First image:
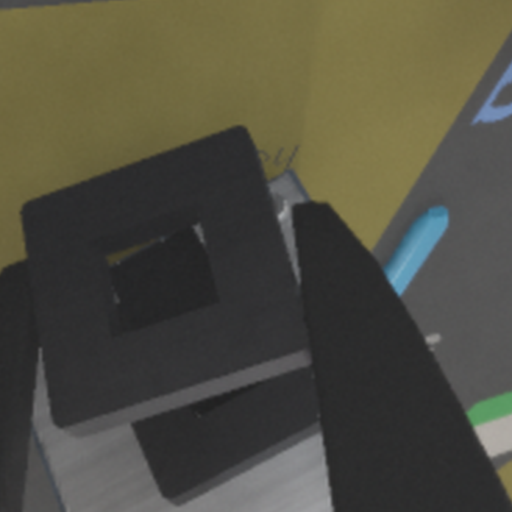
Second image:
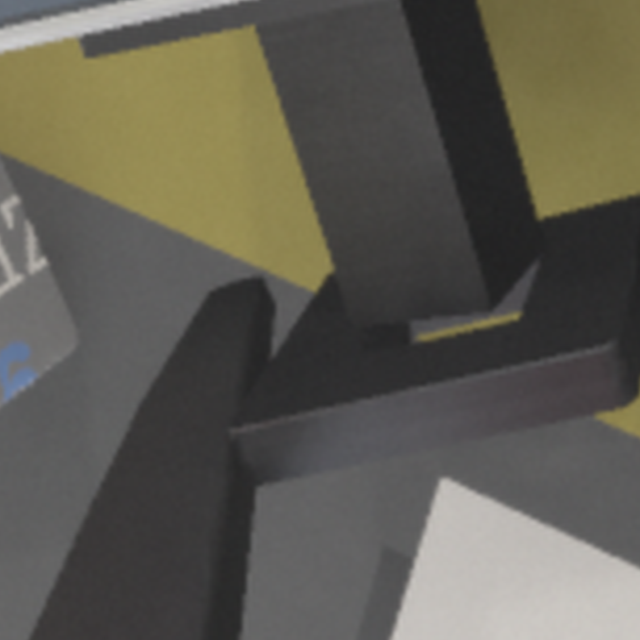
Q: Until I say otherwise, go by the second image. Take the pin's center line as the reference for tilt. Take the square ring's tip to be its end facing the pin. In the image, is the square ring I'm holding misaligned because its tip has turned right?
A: No

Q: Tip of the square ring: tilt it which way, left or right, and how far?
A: 3° to the right

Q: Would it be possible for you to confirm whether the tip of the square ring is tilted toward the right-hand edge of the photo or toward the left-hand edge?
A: It is tilted toward the left-hand edge.
